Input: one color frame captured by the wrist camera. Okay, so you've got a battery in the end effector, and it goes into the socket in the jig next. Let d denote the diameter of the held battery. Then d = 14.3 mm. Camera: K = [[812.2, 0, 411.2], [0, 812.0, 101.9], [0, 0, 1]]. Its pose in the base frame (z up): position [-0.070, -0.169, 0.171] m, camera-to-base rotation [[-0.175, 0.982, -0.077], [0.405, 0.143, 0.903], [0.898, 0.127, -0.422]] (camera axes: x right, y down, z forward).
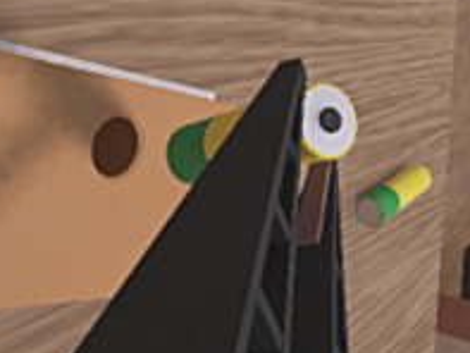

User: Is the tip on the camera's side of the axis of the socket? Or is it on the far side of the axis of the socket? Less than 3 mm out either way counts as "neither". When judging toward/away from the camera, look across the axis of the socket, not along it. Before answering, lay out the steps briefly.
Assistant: Tip at [193, 155], socket at [118, 147]
Gap along the axis ≈ 24.1 mm
Pushed straight in, it lands at [115, 139]
Its miss has a component of 4.9 px towards the camera
Scale that way ≈ 3.02 px/mm
Offset = 4.9 / 3.02 = 1.6 mm
Answer: neither
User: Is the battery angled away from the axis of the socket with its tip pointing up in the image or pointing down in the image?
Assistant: Down
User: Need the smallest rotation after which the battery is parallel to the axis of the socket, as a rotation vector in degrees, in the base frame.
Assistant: [-22, 14, 0]
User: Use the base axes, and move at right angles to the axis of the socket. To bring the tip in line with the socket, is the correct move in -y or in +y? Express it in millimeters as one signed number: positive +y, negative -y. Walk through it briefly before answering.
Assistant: Move down in the image ≈ 1.7 mm, along [1.00, -0.05, 0.00]
Move away from the camera ≈ 1.6 mm, along [0.05, 1.00, 0.00]
y: 1.7 × -0.05 + 1.6 × 1.0 = 1.5 mm
Answer: 1.5
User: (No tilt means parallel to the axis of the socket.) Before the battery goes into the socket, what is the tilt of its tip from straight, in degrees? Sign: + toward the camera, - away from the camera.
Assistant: -23°
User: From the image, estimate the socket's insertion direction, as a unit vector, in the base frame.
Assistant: [0.00, 0.00, -1.00]
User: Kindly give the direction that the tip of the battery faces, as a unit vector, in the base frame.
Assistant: [0.24, 0.38, -0.89]
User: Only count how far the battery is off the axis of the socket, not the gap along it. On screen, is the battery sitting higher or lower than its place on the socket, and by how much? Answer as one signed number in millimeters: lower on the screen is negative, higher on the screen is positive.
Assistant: +1.7 mm
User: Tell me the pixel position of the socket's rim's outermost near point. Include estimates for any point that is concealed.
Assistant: [95, 143]
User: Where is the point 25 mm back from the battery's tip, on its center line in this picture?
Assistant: [254, 139]
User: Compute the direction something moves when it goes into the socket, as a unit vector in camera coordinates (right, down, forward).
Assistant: [-0.90, -0.13, 0.42]
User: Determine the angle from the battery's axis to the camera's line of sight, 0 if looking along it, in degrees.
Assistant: 30
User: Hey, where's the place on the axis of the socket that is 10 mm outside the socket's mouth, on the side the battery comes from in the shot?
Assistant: [150, 153]
